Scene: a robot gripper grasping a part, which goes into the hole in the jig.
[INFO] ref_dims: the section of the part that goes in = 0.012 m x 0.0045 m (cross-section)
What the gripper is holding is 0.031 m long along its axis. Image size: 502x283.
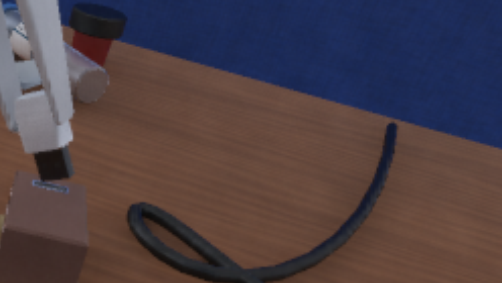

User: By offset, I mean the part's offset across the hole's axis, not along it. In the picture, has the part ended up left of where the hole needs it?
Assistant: No

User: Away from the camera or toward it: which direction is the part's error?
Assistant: Toward the camera.

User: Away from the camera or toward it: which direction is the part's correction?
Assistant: Away from the camera.

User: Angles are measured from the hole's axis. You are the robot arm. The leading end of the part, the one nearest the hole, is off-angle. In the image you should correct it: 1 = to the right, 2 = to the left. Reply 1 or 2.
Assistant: 2

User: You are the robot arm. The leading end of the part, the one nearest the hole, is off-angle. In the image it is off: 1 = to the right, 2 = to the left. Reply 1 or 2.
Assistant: 1
